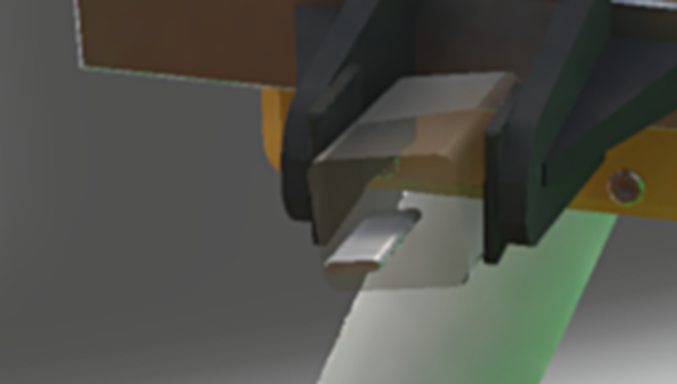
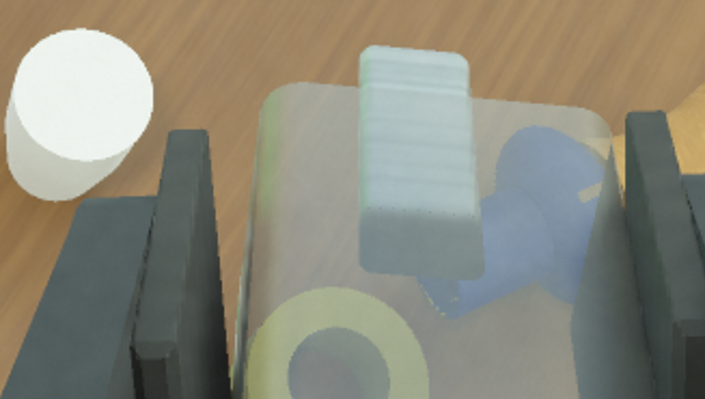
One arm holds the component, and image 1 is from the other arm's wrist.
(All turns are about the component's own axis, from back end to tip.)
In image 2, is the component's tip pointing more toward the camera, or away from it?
Away

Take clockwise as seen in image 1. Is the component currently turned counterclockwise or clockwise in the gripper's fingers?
Counterclockwise
